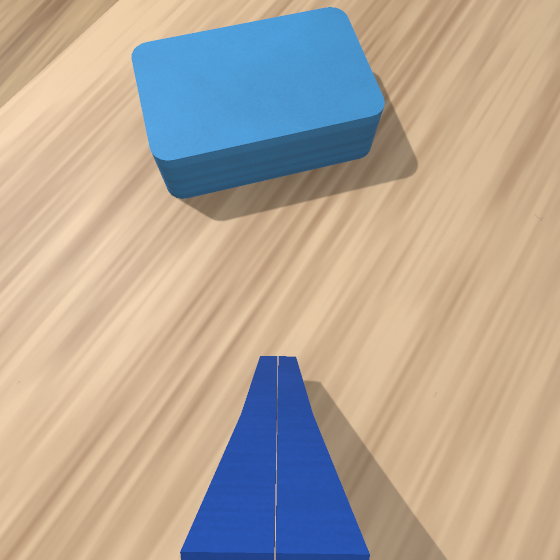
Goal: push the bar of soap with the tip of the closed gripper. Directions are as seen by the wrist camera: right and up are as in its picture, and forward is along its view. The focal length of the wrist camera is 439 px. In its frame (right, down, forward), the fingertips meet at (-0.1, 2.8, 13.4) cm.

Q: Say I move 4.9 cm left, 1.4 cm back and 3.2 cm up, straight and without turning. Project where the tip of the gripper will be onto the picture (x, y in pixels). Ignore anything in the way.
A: (97, 266)

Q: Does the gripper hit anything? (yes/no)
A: no
